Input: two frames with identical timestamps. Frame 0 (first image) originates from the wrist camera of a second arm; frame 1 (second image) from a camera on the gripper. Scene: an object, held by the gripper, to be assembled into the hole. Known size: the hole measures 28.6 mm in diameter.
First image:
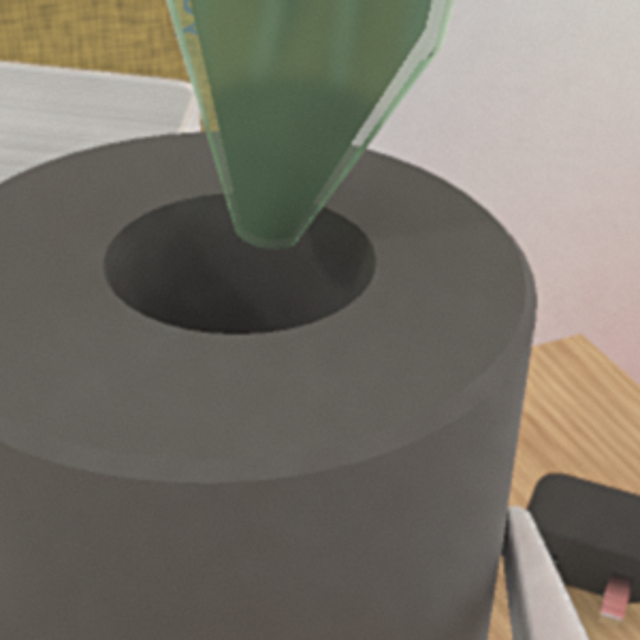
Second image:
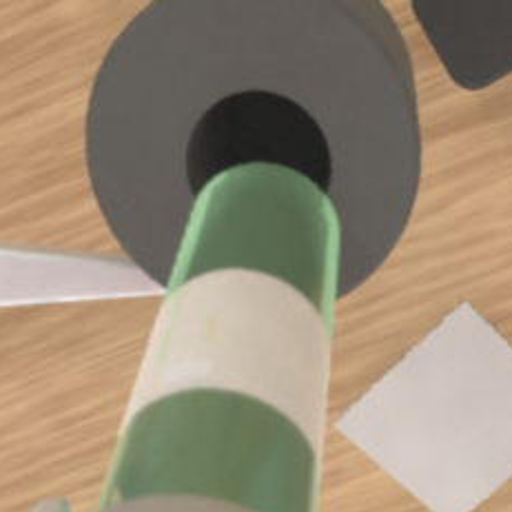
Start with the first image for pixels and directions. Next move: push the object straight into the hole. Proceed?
No. Swing the object's back end 11 degrees to the left, pivoting on its leading end. Move the object 2.8 mm to the left and 3.3 mm toward the viewer. Then guide it straight in.
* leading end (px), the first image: [266, 232]
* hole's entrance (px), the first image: [241, 257]
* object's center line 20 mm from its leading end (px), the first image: [298, 49]
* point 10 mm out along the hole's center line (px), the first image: [236, 169]
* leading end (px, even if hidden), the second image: [275, 183]
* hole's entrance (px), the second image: [258, 167]
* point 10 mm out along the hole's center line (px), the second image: [253, 177]
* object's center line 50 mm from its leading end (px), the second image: [251, 303]
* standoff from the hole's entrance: 1.0 mm
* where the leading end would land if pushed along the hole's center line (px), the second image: [275, 182]
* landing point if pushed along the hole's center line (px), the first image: [266, 241]
